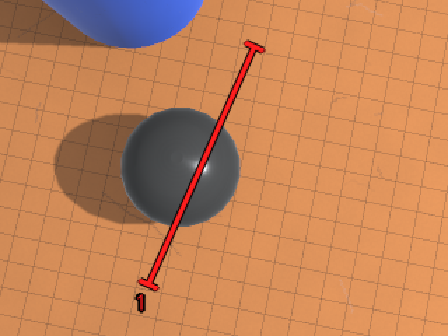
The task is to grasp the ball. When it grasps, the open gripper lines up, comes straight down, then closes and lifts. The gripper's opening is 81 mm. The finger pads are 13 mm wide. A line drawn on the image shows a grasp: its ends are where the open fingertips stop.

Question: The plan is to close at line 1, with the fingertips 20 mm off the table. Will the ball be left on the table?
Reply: No
